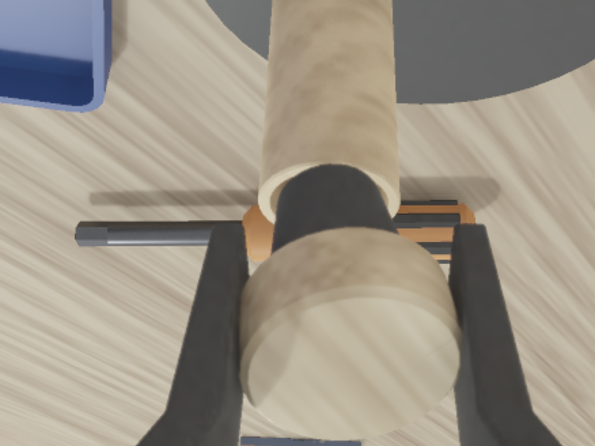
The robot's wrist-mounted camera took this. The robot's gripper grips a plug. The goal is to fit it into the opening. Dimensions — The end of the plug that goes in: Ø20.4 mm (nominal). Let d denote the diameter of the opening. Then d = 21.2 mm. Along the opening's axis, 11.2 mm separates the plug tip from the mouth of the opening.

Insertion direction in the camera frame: [0.00, -0.80, 0.60]
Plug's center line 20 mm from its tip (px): (343, 297)
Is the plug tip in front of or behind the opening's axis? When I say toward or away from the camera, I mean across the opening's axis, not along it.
In front
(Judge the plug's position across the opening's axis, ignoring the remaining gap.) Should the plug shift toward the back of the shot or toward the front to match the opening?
Toward the back
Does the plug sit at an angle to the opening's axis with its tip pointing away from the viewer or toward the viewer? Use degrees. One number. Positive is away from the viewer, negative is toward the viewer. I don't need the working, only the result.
17.7
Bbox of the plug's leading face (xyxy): [277, 163, 380, 244]
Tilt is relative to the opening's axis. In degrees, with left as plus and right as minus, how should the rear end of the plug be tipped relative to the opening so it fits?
+6.1°
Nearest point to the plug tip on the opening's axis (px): (328, 259)
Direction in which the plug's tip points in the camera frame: [-0.11, -0.58, 0.81]
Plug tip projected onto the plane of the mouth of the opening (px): (330, 147)
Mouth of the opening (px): (329, 204)
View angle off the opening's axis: 56.9°
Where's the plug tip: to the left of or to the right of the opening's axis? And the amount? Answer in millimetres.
0 mm
